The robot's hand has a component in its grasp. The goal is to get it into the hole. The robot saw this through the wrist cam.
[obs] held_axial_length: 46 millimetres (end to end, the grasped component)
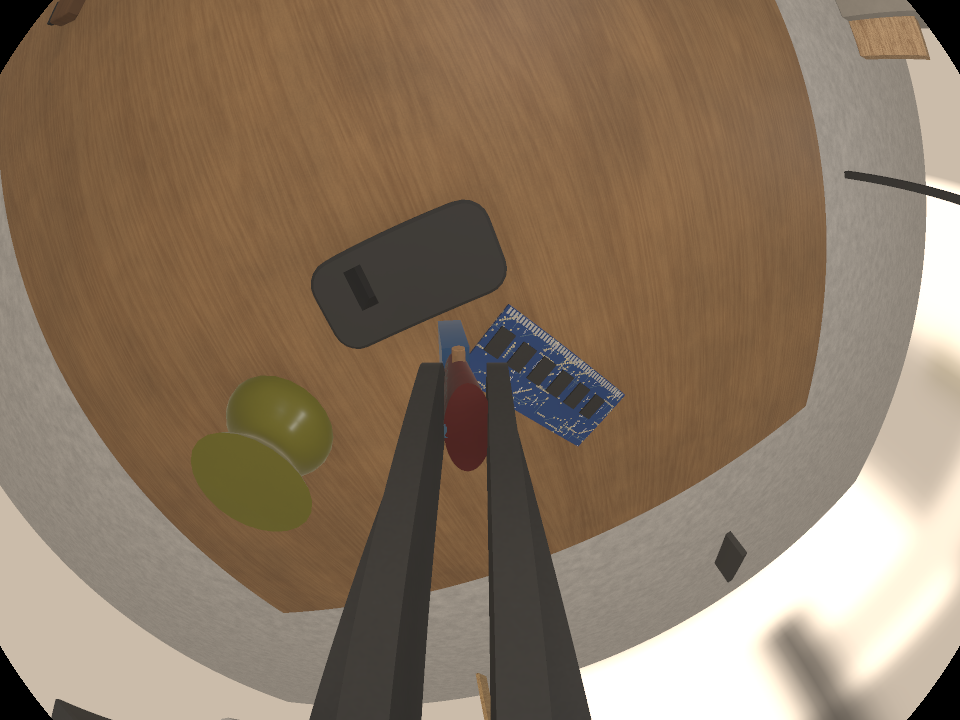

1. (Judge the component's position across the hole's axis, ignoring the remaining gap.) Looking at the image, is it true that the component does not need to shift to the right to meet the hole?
Yes
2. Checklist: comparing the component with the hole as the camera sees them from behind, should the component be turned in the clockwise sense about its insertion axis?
No
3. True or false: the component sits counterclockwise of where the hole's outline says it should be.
False.
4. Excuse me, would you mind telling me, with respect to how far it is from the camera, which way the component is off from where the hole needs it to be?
Too far from the camera
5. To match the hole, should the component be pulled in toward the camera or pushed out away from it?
Pulled in
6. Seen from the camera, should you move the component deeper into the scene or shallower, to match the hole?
Shallower
